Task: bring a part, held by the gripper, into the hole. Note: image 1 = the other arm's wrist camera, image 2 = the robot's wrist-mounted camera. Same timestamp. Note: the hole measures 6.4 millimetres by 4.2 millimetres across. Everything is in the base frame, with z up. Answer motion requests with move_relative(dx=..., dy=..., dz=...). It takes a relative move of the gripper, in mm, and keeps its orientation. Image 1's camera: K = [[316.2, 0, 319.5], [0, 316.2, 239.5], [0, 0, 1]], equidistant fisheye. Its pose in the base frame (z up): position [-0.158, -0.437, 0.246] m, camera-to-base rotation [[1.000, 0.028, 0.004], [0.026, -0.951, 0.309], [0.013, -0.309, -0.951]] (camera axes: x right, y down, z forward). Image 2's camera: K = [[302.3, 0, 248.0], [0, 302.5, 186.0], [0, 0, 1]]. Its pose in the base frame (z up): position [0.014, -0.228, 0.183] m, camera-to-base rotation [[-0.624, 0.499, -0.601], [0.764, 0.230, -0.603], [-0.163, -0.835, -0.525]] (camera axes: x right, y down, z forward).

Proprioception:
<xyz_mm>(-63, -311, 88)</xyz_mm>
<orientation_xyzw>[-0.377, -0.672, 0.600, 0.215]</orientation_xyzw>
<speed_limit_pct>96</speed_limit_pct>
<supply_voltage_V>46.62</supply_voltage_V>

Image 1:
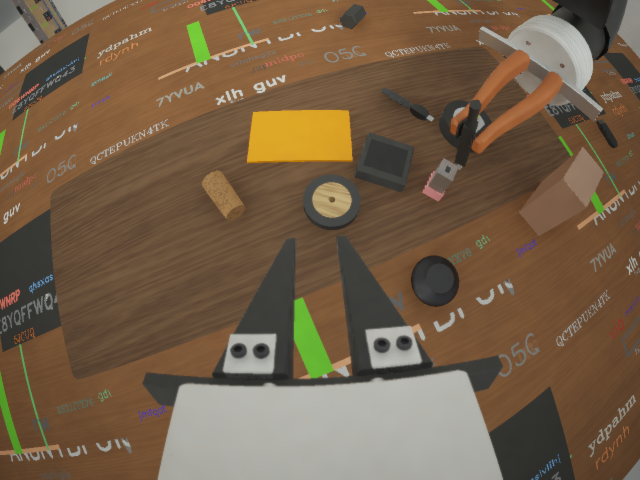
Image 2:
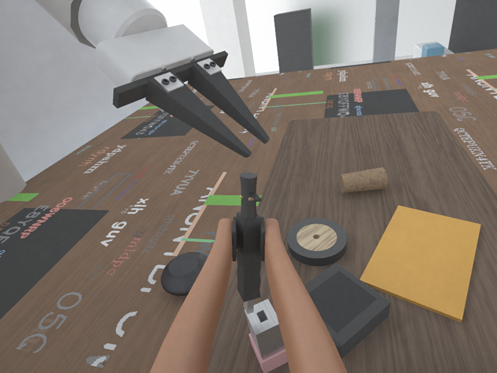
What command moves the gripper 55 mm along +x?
move_relative(dx=55, dy=0, dz=0)

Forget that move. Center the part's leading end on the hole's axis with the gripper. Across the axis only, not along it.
move_relative(dx=-6, dy=3, dz=0)
